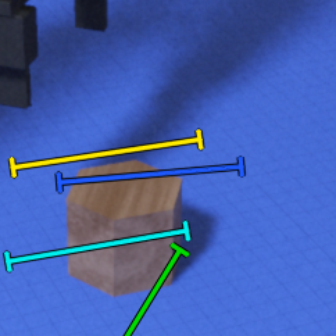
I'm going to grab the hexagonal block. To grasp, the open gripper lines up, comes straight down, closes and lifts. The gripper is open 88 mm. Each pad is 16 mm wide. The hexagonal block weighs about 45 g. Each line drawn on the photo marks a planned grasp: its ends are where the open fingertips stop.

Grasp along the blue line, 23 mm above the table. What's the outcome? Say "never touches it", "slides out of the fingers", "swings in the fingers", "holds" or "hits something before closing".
never touches it
